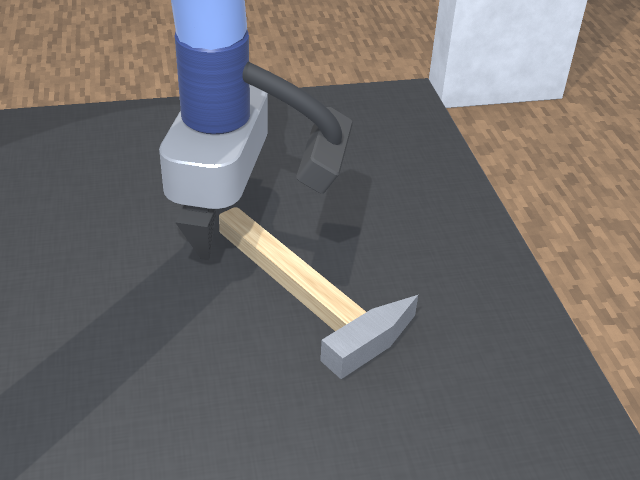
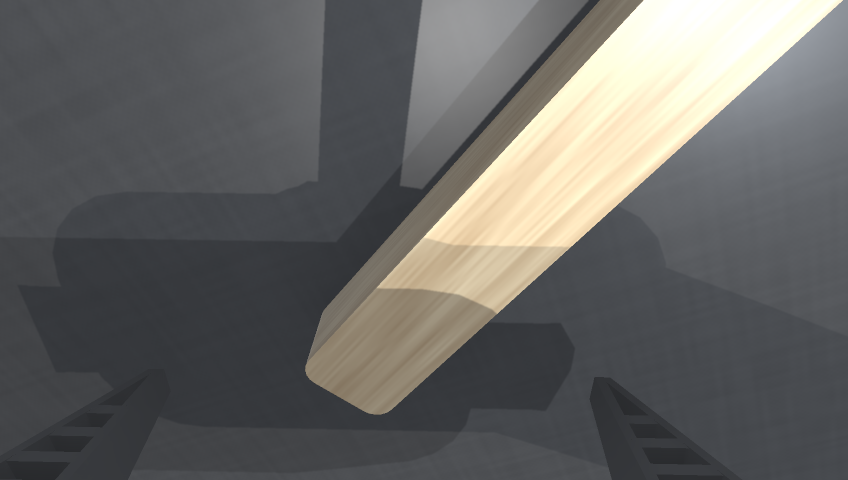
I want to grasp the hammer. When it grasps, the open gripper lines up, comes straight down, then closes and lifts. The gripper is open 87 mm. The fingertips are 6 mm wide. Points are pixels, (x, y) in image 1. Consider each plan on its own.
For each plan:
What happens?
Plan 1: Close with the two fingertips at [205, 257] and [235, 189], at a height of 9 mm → A finger catches its edge, and pushes it aside.
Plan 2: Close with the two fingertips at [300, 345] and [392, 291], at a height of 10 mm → It's held firmly, and lifts cleanly.
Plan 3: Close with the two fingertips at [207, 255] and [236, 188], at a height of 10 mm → It slips out as the fingers close.
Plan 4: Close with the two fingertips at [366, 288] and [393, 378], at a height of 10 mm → It's held firmly, and lifts cleanly.
